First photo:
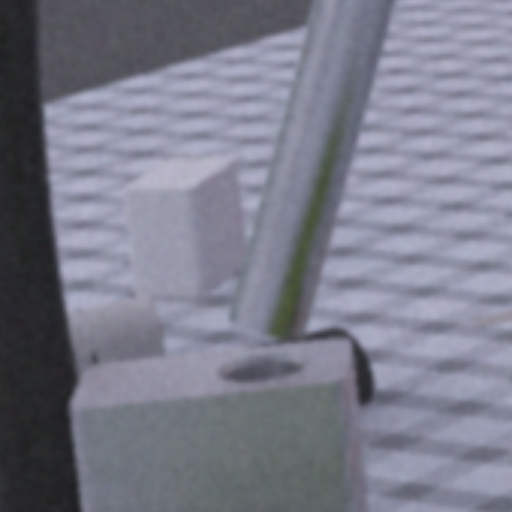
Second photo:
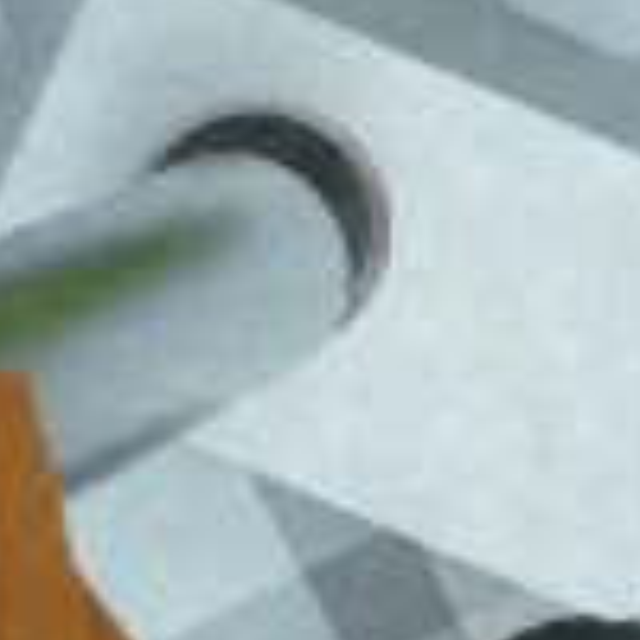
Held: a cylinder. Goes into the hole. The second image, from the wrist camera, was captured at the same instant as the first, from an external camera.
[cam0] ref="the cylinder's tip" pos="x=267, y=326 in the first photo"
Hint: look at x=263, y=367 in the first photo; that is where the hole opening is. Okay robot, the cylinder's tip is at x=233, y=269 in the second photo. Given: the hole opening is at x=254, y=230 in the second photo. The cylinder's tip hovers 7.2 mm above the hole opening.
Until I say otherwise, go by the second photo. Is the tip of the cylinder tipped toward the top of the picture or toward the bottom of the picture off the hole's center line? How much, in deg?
Down, 5.2°
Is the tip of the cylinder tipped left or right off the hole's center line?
Right
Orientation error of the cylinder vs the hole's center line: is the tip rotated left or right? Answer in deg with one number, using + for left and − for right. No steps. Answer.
-19.7
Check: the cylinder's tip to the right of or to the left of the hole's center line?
Left
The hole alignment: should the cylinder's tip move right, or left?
Right
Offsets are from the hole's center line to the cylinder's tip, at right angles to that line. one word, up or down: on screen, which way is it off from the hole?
down
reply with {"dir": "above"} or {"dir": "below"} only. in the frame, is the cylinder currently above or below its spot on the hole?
{"dir": "below"}
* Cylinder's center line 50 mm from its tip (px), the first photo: x=339, y=60
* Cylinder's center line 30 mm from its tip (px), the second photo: x=74, y=347
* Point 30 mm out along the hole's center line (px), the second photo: x=291, y=361
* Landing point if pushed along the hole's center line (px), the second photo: x=226, y=241
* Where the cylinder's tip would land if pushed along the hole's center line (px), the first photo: x=271, y=364
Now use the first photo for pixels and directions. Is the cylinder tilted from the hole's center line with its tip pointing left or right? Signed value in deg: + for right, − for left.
-20.4
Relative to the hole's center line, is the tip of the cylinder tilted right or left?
Left
